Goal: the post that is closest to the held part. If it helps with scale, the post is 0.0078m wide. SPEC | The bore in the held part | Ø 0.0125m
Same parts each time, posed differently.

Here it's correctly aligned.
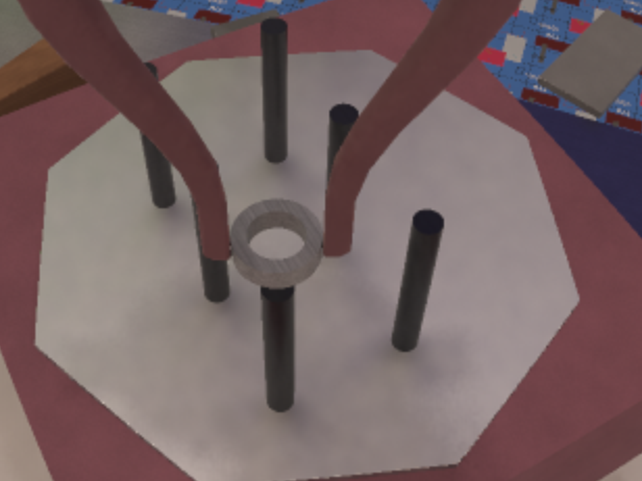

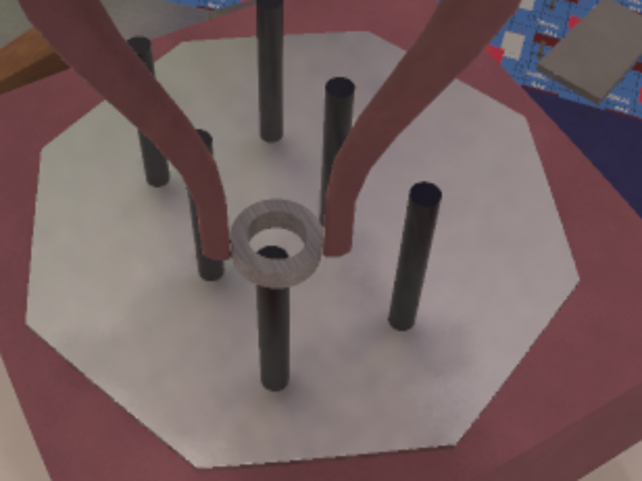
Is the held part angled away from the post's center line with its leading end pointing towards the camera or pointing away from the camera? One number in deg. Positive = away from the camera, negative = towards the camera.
0
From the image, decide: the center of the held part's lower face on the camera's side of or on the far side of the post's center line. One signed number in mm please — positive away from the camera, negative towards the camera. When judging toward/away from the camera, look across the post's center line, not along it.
-3
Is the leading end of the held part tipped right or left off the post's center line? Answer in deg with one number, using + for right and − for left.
-2
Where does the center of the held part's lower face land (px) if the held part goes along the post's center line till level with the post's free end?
[276, 270]

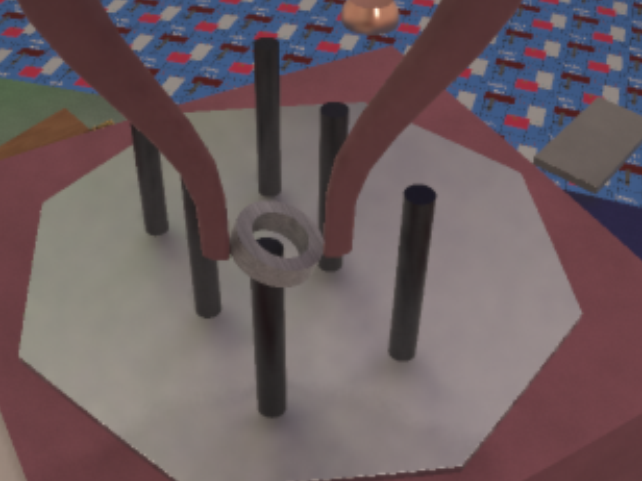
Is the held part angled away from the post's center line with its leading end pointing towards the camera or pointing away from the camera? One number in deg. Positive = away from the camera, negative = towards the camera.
6
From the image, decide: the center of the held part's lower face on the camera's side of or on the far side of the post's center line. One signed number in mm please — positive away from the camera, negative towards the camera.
-5
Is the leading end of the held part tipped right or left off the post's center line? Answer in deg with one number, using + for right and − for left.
-19
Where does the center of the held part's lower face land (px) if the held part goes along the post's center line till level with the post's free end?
[272, 264]
